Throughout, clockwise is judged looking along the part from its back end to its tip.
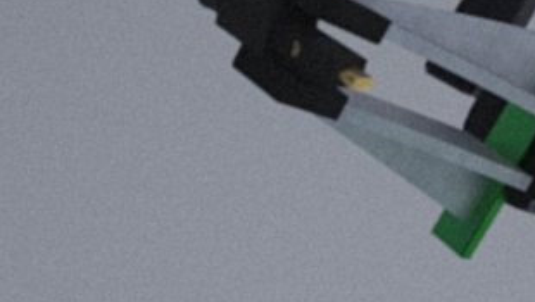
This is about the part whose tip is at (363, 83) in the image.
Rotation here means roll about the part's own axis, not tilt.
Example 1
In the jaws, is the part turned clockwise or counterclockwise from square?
Clockwise
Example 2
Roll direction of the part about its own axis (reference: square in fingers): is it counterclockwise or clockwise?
Clockwise
